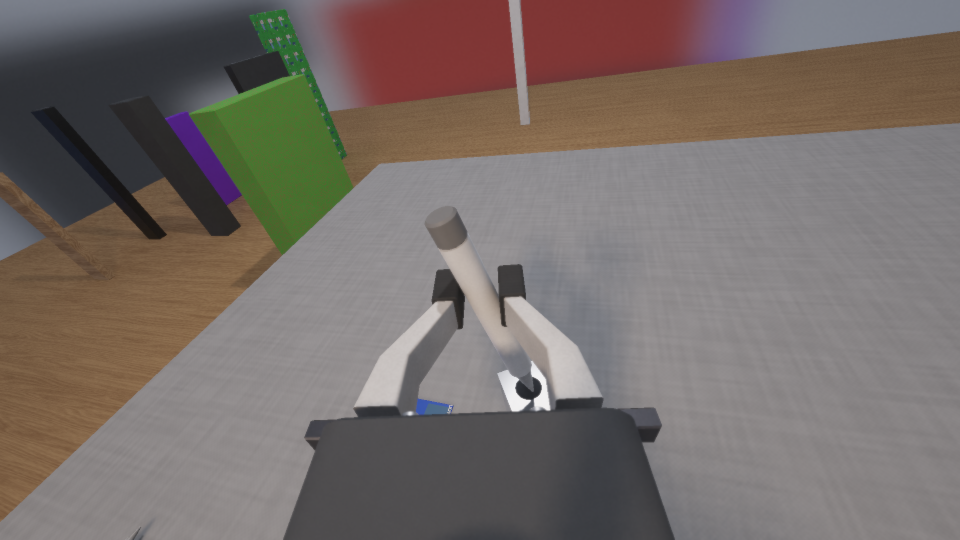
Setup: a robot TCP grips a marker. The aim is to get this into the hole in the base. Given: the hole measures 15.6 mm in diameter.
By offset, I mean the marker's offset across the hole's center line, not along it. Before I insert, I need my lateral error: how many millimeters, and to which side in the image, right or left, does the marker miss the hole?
2 mm, right
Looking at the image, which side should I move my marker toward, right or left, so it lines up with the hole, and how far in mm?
Left, 2 mm
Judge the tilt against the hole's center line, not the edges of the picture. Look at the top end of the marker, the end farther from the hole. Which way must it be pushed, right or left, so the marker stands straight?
Right
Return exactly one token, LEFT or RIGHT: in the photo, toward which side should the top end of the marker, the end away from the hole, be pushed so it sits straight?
RIGHT
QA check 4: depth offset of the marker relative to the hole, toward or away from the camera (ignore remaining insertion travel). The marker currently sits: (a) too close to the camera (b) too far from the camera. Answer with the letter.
a
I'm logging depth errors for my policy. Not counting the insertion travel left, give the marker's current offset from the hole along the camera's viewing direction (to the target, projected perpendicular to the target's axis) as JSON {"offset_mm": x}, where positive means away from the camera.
{"offset_mm": -5}
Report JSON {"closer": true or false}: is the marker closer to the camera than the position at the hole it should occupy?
{"closer": true}
